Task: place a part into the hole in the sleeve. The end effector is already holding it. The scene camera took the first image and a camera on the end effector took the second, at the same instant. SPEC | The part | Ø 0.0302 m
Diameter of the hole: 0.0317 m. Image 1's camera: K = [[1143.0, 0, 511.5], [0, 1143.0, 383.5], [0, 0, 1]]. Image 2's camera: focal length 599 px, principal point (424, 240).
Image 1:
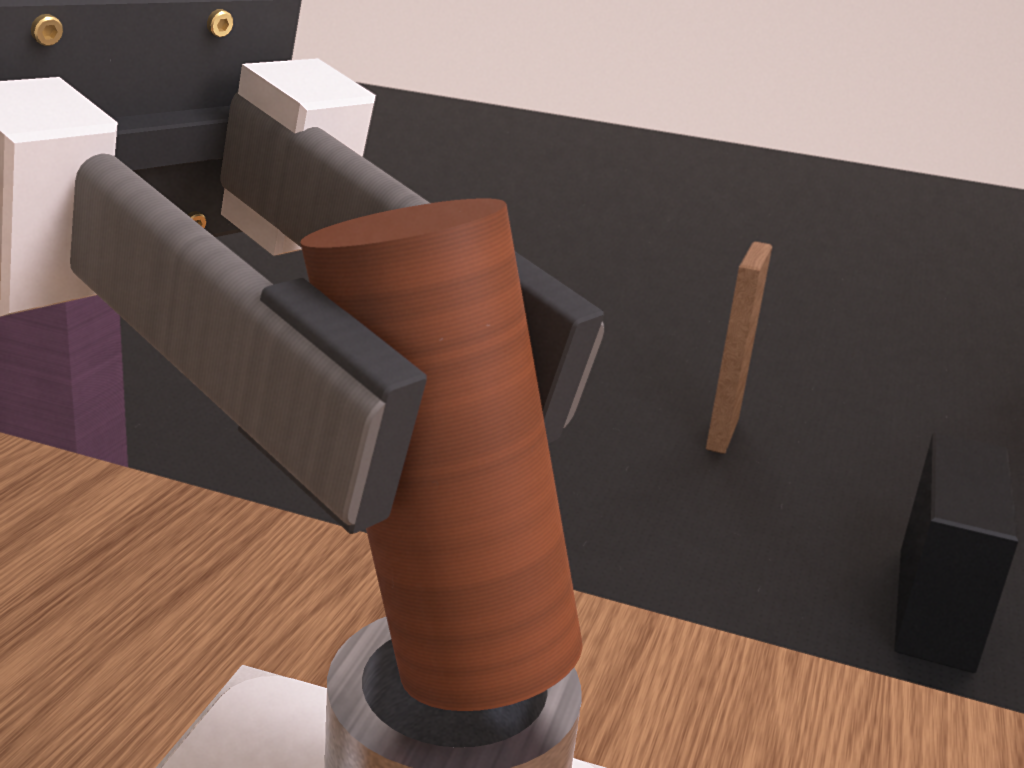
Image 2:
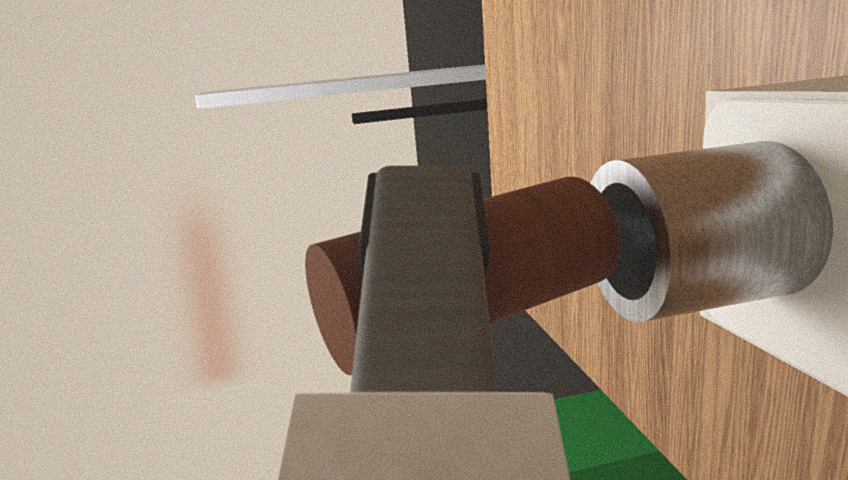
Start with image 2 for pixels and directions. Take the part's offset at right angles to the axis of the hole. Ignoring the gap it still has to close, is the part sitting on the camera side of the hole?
No

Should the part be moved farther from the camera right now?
No

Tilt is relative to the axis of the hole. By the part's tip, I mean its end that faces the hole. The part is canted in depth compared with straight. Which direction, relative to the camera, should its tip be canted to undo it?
Toward the camera

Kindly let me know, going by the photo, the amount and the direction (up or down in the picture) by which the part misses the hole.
Up, 4.8 mm

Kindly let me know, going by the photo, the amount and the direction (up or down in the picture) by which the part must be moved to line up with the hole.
Down, 4.8 mm

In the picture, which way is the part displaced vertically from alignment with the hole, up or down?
Up

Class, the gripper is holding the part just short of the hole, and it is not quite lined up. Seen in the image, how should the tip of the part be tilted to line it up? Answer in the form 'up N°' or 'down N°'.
down 7°
